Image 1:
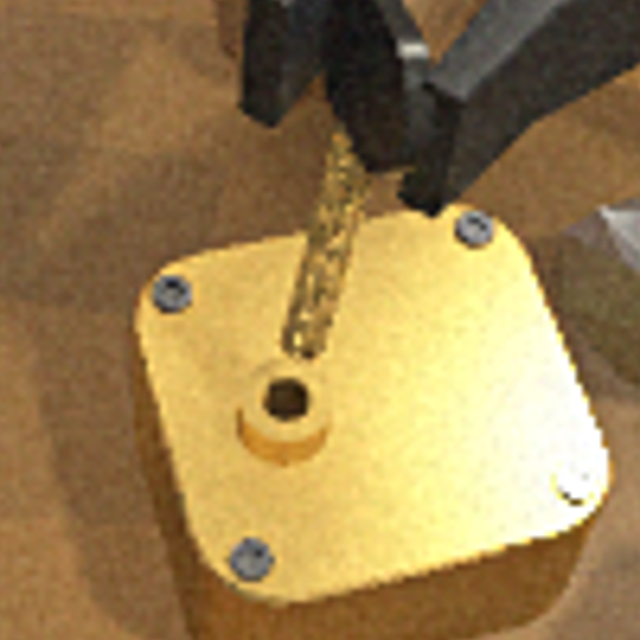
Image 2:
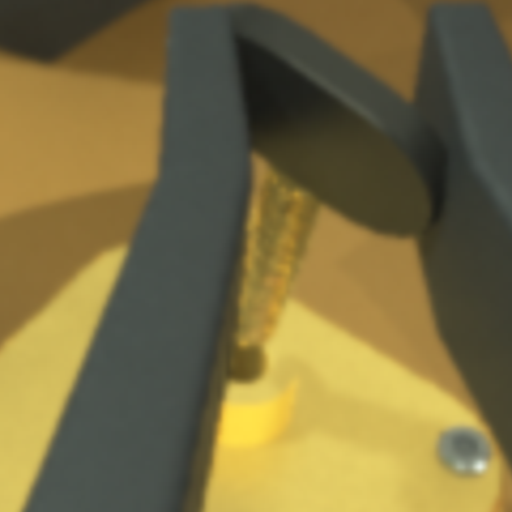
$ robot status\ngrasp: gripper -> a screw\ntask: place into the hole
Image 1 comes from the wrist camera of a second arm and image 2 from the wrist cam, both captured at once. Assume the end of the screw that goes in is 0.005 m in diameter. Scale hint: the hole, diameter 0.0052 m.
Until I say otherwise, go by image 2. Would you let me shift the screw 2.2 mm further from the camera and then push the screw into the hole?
Not yet. Swing the screw's top 5° to the left and 16° further from the camera, pivoting on its leading end. Then make that move, and push it straight in.
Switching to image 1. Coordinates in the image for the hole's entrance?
x=286, y=398
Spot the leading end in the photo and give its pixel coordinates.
x=301, y=347
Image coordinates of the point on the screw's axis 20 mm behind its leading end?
x=339, y=207
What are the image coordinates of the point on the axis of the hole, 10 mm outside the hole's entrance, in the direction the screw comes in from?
x=291, y=353
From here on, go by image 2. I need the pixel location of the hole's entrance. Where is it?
x=240, y=358
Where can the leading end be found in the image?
x=250, y=320
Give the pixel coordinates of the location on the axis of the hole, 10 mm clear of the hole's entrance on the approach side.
x=248, y=286
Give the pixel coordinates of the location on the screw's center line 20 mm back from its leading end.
x=283, y=222
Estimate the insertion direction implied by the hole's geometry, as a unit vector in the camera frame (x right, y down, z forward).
[0.01, 0.80, 0.60]
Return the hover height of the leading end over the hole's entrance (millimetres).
8.1
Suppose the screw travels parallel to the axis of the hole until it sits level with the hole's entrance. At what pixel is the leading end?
x=244, y=378
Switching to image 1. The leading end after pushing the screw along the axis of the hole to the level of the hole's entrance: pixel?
x=296, y=384
